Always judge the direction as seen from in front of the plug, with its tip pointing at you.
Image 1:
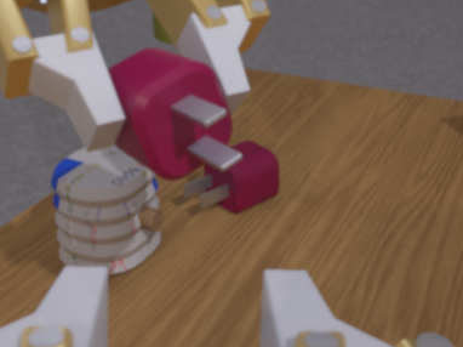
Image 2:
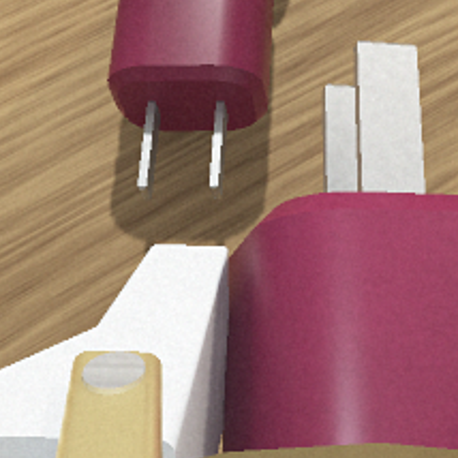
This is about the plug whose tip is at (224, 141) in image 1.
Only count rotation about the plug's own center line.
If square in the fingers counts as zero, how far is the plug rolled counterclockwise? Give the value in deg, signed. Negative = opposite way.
17
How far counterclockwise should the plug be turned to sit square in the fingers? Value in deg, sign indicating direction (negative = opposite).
-17
